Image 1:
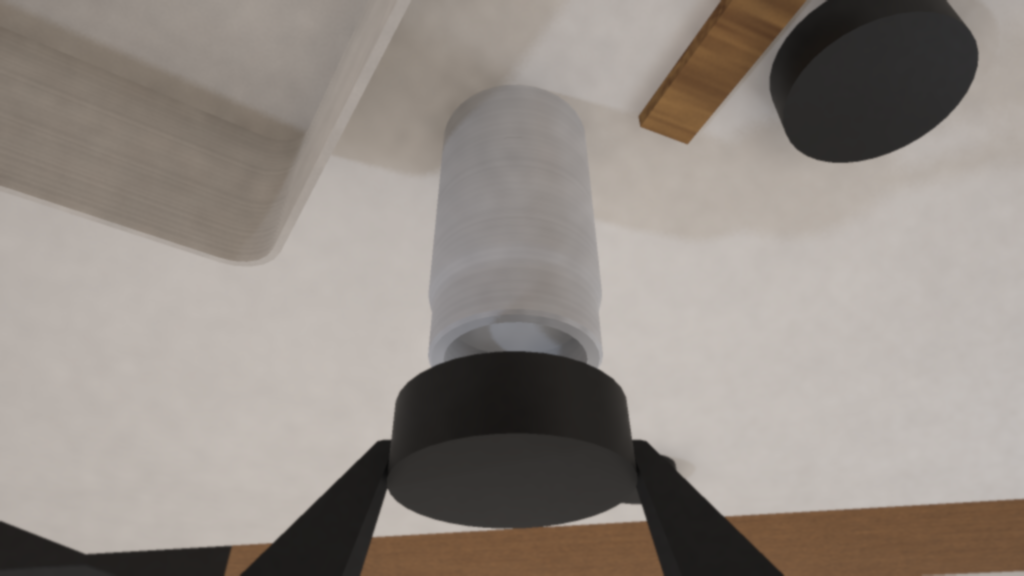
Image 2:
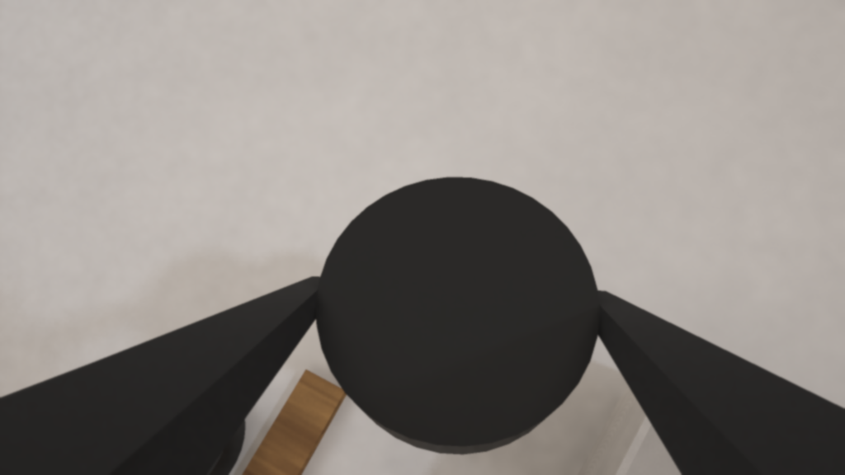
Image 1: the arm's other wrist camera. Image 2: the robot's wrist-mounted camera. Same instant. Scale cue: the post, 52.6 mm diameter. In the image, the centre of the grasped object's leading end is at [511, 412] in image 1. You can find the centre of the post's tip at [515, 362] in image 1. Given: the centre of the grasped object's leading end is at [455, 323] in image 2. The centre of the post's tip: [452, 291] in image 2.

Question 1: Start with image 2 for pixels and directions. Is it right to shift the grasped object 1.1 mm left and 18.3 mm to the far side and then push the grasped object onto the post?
Yes. It's already straight, so go ahead.
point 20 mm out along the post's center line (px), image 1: [515, 423]
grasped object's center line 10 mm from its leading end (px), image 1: [511, 449]
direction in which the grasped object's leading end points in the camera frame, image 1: [-0.01, -0.79, 0.62]
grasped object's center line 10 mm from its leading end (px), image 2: [455, 310]
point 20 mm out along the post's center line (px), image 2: [453, 263]
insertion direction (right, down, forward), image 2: [0.04, 0.45, 0.89]
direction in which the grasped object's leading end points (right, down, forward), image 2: [0.05, 0.44, 0.90]
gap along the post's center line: 25.6 mm
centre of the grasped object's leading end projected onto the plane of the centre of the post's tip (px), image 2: [453, 351]
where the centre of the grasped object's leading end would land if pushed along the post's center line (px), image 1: [511, 328]
